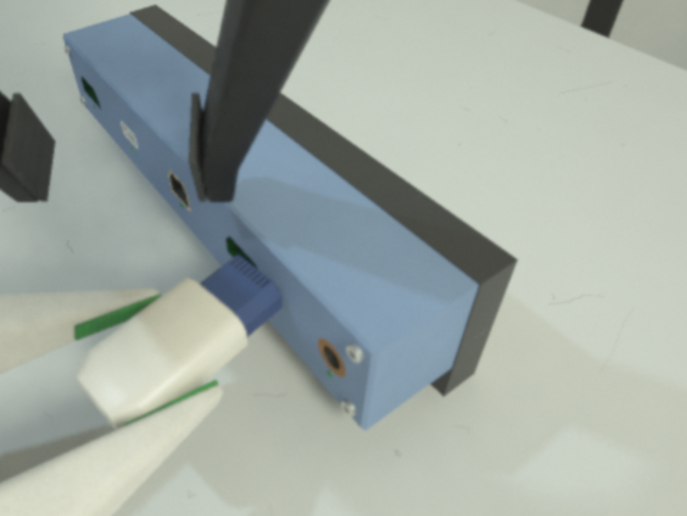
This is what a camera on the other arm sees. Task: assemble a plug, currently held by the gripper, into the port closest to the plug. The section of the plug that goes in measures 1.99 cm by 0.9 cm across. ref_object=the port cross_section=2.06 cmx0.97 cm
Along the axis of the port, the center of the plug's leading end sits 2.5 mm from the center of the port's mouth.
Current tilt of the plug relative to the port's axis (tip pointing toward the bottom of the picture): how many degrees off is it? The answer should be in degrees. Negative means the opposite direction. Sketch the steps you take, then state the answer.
Tip at (257, 277)
50 mm back along its center line: (108, 397)
If it were straight, that would be at (90, 369)
The difference has a component of 32.7 px toward the bottom of the picture
At about 4.11 px/mm, that's 32.7 / 4.11 = 8.0 mm
Its rear end leans asin(8.0 / 50) = 9° that way, so its tip points toward the top of the picture
Answer: -9

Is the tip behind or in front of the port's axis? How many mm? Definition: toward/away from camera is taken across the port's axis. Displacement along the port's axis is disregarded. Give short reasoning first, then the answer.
Tip at (257, 277), port at (243, 260)
Gap along the axis ≈ 2.5 mm
Pushed straight in, it lands at (264, 273)
Its miss has a component of 12.3 px toward the viewer
Scale that way ≈ 1.13 px/mm
Offset = 12.3 / 1.13 = 10.9 mm
Answer: In front, 10.9 mm

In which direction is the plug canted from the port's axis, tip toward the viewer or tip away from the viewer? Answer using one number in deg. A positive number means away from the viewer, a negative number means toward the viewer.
5
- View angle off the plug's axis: 67°
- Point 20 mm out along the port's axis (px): (185, 291)
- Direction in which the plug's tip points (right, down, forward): [0.72, -0.52, 0.46]
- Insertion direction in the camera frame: [0.83, -0.41, 0.38]
